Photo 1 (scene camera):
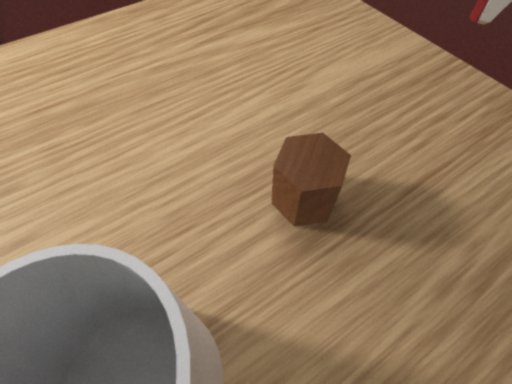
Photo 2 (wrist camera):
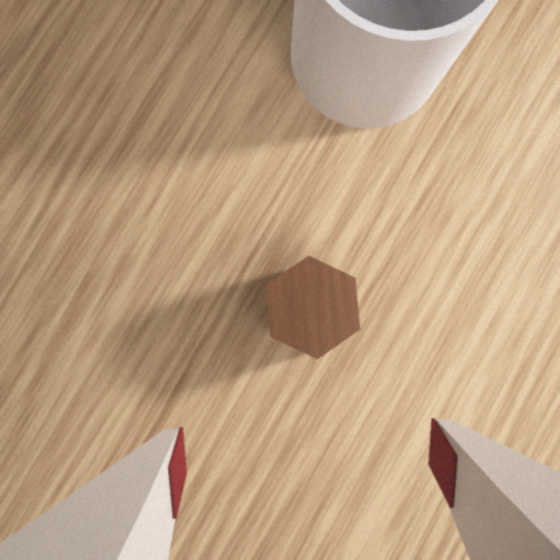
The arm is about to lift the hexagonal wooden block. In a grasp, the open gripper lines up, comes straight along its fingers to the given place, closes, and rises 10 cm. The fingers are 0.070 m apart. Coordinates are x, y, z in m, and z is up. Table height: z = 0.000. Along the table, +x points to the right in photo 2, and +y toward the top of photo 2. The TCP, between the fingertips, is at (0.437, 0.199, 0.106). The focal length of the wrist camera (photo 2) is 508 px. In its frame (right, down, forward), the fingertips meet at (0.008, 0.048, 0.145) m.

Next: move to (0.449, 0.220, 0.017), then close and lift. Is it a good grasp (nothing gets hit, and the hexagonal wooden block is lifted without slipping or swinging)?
No

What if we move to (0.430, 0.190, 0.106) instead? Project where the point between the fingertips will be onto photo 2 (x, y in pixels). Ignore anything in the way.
(281, 480)

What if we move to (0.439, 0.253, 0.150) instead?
(332, 235)

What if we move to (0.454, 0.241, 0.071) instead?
(346, 305)

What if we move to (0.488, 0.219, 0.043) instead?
(418, 360)
